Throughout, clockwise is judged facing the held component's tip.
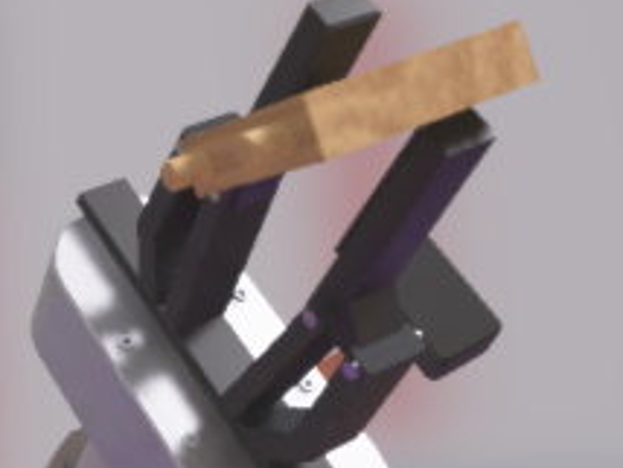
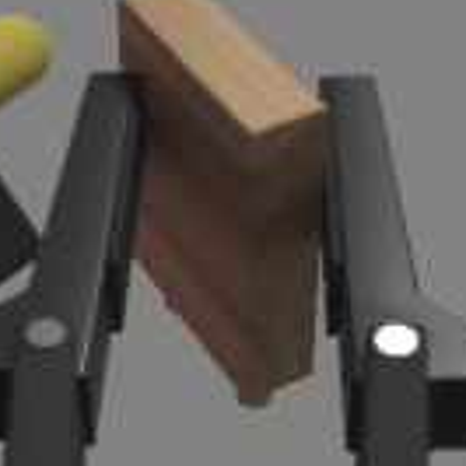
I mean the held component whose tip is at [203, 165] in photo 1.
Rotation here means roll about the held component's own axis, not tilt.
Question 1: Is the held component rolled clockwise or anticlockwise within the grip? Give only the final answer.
clockwise
